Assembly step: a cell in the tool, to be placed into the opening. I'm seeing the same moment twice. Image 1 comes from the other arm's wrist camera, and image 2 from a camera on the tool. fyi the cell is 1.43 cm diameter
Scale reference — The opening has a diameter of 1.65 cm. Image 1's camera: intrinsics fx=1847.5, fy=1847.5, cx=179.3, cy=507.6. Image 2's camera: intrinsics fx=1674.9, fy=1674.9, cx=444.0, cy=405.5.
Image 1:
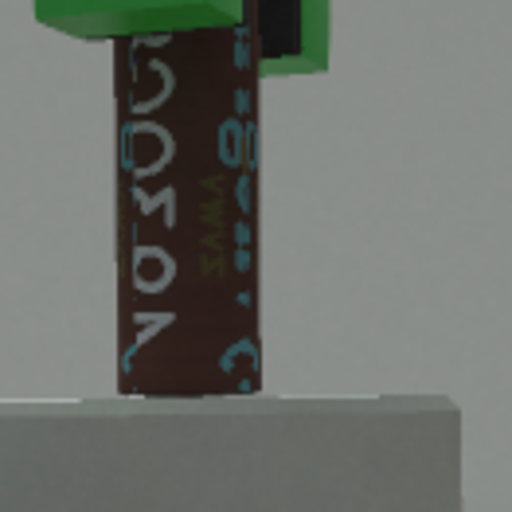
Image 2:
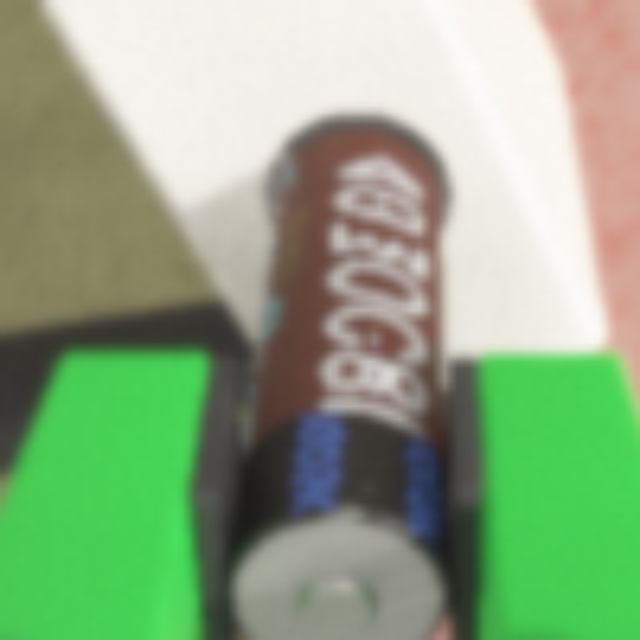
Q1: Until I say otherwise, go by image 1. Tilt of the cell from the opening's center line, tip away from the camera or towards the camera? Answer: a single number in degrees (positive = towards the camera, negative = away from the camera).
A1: 0
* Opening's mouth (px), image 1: [185, 397]
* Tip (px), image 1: [189, 395]
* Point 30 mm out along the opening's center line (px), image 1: [181, 93]
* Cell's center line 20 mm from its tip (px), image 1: [187, 192]
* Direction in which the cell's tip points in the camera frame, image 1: [0.01, 1.00, 0.07]
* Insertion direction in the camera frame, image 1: [0.01, 1.00, 0.06]
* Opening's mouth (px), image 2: [358, 196]
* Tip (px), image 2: [359, 202]
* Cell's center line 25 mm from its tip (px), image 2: [350, 369]
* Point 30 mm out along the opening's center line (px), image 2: [349, 401]
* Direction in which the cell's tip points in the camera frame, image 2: [-0.01, -0.60, 0.80]
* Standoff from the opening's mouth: 0 mm
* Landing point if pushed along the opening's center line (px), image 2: [359, 200]
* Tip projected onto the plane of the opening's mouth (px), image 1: [189, 397]
